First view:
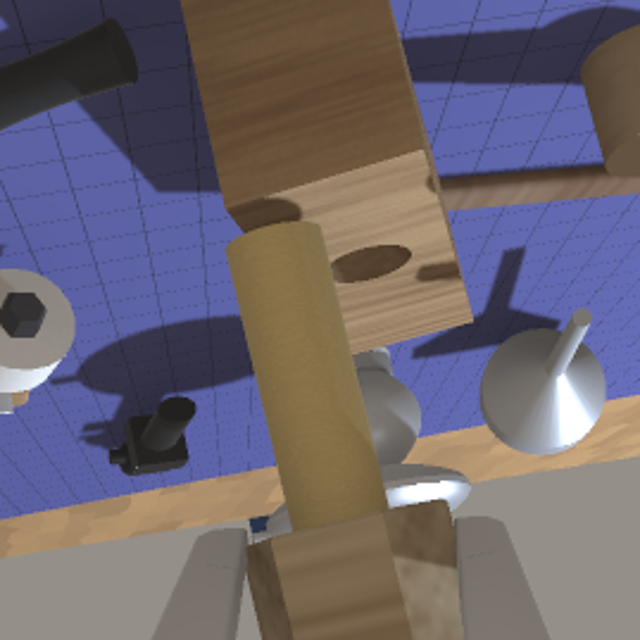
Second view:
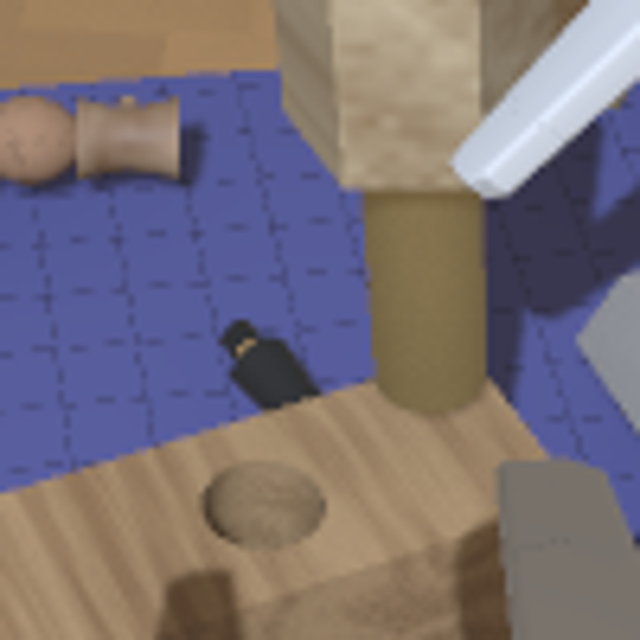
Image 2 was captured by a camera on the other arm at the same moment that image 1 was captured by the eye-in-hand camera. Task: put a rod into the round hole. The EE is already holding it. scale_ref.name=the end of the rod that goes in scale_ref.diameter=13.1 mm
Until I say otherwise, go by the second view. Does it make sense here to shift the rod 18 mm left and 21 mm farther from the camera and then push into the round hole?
Not yet. That move goes the wrong way. Swing the rod's tail end 6° right and 3° farther from the camera, pivoting on its leading end. Move the rod 18 mm left and 21 mm closer to the camera. Then guide it straight in.

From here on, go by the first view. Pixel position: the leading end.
[273, 239]

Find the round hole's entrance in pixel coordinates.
[367, 264]

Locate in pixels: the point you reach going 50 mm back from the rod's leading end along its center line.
[361, 605]

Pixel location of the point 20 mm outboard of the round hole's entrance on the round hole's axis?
[396, 387]

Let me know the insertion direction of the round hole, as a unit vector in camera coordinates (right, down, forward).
[-0.21, -0.96, 0.16]

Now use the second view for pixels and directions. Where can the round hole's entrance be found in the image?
[263, 504]

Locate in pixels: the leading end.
[430, 372]

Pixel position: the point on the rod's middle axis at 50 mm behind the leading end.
[414, 31]

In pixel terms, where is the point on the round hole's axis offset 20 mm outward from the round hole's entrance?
[268, 372]

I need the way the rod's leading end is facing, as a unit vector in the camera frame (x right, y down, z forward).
[0.10, 0.67, 0.73]

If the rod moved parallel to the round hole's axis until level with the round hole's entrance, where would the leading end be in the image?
[428, 389]

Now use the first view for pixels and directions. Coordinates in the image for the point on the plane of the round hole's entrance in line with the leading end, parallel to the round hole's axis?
[269, 220]
